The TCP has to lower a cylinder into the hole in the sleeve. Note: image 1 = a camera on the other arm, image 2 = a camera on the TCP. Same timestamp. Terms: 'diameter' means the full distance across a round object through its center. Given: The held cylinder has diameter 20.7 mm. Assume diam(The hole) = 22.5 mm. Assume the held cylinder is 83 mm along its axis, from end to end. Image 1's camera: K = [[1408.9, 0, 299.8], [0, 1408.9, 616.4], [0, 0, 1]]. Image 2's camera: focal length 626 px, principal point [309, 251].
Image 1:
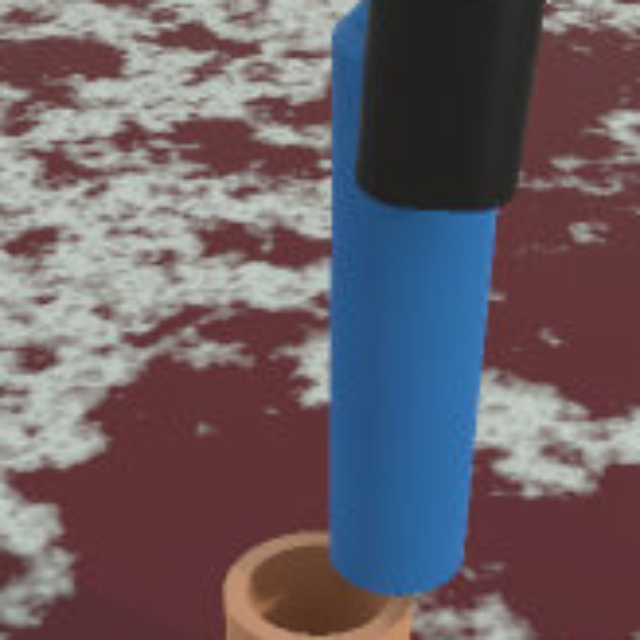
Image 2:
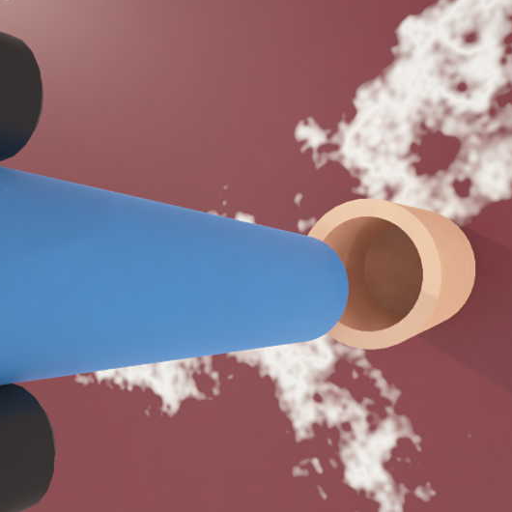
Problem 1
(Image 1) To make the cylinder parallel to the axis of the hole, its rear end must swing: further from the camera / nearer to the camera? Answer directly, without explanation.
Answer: further

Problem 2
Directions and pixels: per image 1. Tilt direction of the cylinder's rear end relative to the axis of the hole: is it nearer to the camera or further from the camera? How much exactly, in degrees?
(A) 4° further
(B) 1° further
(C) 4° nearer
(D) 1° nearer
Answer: C

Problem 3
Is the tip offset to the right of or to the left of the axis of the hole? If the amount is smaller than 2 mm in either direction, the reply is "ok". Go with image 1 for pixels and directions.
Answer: right

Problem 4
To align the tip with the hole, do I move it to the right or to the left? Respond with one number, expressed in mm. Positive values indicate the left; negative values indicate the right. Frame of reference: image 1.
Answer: +11.8

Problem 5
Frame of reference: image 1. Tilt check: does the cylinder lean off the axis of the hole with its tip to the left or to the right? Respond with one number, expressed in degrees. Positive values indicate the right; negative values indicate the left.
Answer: 0

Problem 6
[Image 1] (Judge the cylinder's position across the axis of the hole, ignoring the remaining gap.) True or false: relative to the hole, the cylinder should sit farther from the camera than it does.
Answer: False

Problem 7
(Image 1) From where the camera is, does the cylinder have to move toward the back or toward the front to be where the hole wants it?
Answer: front
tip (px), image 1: [395, 559]
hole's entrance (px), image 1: [318, 588]
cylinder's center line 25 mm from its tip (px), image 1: [402, 428]
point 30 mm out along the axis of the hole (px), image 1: [319, 423]
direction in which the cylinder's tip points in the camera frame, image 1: [0.01, 0.71, 0.70]
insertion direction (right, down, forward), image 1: [0.01, 0.77, 0.64]
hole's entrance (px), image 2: [366, 273]
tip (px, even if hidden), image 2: [302, 288]
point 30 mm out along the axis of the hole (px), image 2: [300, 281]
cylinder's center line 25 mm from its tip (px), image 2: [236, 285]
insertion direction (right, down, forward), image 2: [0.41, 0.00, 0.91]
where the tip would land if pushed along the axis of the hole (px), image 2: [311, 287]
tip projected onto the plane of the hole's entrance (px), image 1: [394, 579]

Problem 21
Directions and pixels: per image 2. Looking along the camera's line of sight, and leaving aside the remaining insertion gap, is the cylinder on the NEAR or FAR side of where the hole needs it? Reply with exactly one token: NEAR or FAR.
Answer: FAR

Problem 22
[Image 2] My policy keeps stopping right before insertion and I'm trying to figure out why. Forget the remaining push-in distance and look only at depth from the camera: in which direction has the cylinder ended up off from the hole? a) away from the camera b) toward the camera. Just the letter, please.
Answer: a
